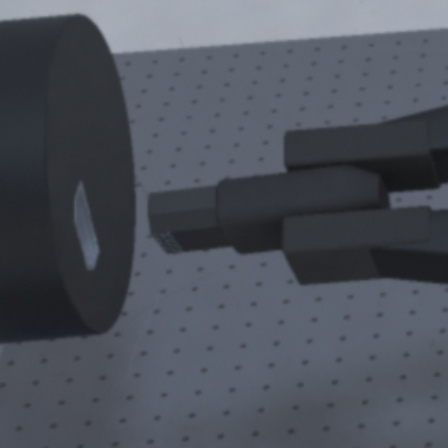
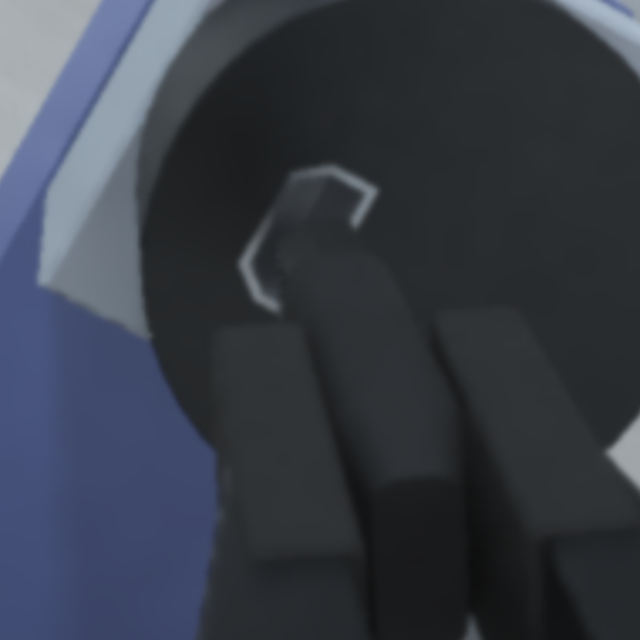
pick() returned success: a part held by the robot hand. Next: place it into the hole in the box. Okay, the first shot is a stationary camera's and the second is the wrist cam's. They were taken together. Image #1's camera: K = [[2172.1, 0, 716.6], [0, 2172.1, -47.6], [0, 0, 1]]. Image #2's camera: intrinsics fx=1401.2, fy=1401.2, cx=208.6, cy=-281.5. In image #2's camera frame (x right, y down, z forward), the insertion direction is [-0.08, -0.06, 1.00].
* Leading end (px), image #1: [158, 226]
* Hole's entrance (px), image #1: [85, 230]
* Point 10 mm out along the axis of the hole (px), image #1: [133, 225]
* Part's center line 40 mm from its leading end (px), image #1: [348, 203]
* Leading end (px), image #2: [315, 293]
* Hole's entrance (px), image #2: [302, 237]
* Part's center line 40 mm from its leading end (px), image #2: [398, 508]
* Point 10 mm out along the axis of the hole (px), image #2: [315, 275]
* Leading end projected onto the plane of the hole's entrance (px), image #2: [295, 233]
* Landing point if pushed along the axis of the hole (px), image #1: [84, 233]
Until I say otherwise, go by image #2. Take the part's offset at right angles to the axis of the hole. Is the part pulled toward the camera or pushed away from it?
pulled
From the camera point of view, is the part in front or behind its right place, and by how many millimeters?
In front, 1 mm
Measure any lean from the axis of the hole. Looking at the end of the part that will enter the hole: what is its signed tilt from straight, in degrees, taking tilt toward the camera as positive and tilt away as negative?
-2°
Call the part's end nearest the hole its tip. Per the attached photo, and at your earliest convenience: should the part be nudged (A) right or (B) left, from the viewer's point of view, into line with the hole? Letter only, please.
A
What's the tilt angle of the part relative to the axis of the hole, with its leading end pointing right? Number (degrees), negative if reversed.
-1
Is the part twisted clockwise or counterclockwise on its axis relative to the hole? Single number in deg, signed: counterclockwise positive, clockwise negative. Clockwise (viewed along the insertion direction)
+32
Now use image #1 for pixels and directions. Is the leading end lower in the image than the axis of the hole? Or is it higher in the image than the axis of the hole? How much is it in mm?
Lower, 1 mm
